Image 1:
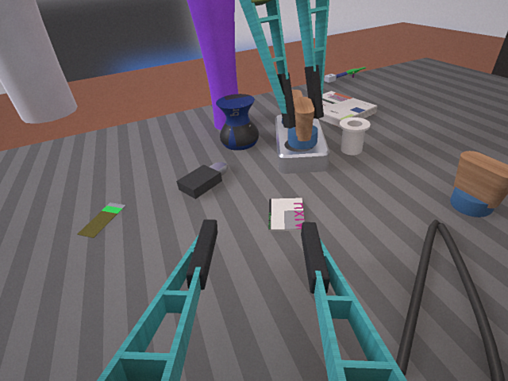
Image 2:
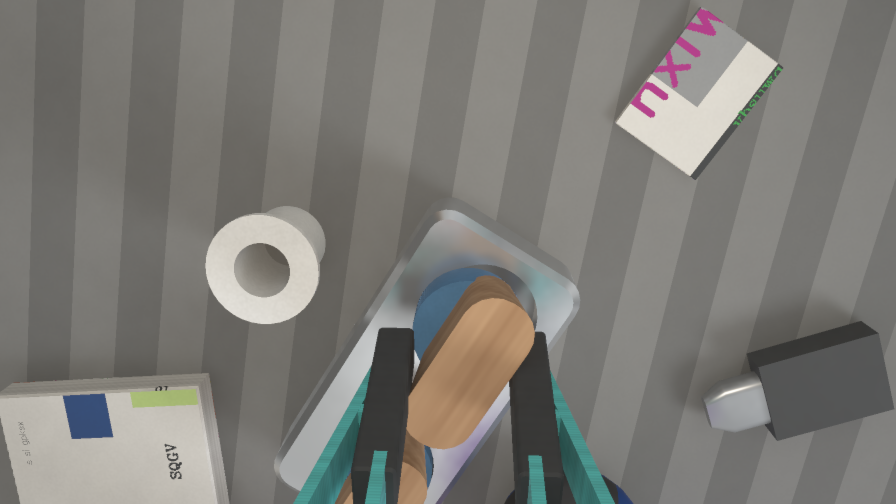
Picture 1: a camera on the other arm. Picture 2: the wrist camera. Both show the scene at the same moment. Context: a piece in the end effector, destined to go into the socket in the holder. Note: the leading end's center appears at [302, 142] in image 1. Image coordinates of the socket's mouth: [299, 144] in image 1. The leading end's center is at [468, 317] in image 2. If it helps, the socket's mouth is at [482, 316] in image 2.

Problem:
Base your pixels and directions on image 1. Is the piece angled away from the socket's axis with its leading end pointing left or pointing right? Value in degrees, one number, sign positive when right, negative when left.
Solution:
0
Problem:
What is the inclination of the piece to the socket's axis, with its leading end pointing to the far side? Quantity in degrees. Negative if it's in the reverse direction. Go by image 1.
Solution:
0
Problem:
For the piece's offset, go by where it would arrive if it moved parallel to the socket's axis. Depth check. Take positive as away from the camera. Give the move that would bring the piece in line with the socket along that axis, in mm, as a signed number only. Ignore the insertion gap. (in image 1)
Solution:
-2
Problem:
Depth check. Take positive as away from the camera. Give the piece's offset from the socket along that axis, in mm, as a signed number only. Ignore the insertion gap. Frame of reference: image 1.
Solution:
+2
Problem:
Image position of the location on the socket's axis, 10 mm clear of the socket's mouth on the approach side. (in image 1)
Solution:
[299, 133]
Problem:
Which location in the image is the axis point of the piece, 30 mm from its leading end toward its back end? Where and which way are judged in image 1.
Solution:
[303, 108]
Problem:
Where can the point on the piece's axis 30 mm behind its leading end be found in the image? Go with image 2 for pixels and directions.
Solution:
[467, 368]
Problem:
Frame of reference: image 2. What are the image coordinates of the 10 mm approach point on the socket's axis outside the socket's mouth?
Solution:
[483, 331]
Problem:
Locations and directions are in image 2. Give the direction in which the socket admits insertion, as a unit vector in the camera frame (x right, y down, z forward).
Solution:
[0.03, -0.26, 0.97]
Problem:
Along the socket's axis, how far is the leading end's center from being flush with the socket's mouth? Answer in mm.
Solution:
1 mm
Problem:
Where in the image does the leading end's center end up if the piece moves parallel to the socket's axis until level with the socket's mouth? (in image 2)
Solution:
[468, 316]
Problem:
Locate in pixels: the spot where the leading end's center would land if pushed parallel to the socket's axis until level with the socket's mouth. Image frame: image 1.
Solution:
[302, 143]
